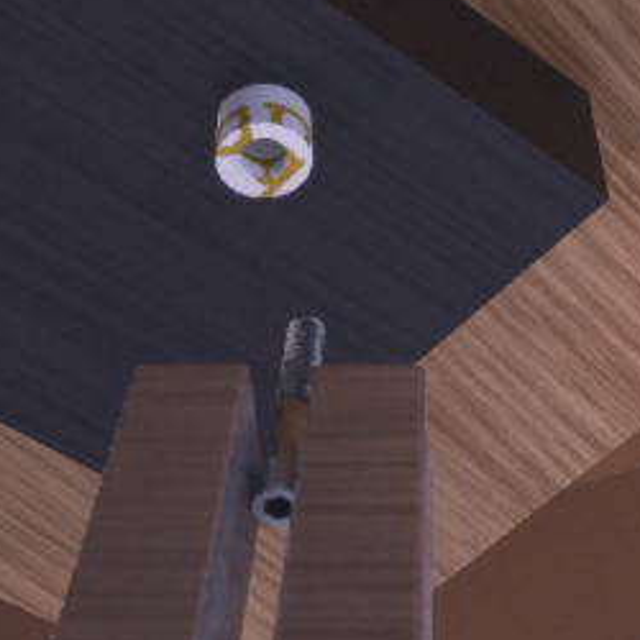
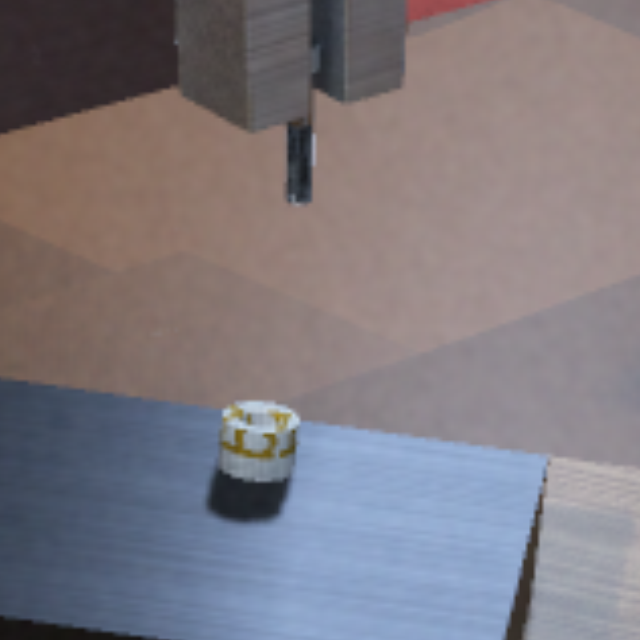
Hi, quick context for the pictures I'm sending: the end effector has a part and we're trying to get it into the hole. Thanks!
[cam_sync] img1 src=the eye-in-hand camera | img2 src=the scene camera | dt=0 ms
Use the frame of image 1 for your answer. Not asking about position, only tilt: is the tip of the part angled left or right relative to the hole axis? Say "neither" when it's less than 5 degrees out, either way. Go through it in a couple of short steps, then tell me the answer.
Tip at (306, 328)
10 mm back along its center line: (293, 418)
If it were straight, that would be at (308, 418)
The difference has a component of 15.2 px left
At about 13.16 px/mm, that's 15.2 / 13.16 = 1.2 mm
Its back end leans asin(1.2 / 10) = 7° that way, so its tip points right
=> right

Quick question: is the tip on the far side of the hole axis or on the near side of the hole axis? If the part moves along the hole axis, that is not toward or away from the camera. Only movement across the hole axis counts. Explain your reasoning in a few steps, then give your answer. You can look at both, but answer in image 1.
Image 1: tip at (306, 328), hole at (264, 160)
Image 2: tip at (299, 200), hole at (261, 417)
Let g be the gap along the axis, d the offset away from image 1's camera, and s the offset to the right in image 1
s ≈ 3.5 mm
In image 1 it looks 13.5 mm out along the axis: 0.62 g + 0.78 d - 0.01 s = 13.5
In image 2 it looks 24.1 mm out along the axis: 0.92 g - 0.33 d + 0.22 s = 24.1
Solving: g = 24.6 mm, d = -2.2 mm
=> near side

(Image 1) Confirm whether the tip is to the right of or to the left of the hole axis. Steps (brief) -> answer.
Tip at (306, 328), hole at (264, 160)
Gap along the axis ≈ 24.6 mm
Pushed straight in, it lands at (303, 140)
Its miss has a component of 39.5 px right
Scale that way ≈ 11.2 px/mm
Offset = 39.5 / 11.2 = 3.5 mm
=> right
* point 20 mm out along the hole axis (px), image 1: (263, 311)
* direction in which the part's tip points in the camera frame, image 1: [0.00, -0.60, 0.80]
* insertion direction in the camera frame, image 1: [-0.12, -0.60, 0.79]
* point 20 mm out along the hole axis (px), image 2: (279, 250)
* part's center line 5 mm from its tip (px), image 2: (299, 159)
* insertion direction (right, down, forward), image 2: [-0.11, 0.96, 0.24]
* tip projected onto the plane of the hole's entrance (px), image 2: (277, 405)

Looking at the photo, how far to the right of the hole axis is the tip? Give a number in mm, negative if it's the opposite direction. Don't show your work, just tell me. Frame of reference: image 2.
+1.6

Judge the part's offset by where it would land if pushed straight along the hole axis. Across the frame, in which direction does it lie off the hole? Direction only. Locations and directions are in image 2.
right
